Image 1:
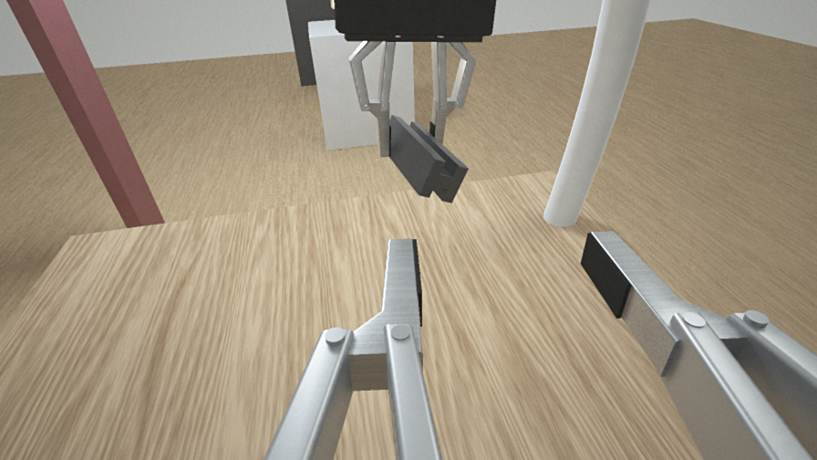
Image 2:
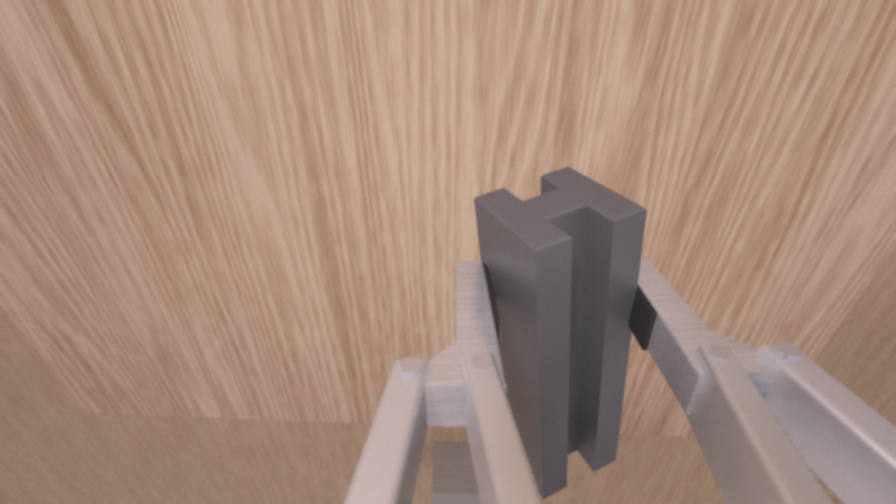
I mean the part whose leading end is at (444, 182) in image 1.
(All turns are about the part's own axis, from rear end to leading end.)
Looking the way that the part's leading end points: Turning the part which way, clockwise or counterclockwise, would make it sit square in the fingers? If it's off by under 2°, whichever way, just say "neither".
clockwise
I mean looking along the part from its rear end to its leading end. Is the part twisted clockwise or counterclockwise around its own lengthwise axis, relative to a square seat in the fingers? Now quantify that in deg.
21° counterclockwise
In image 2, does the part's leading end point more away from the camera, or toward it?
away
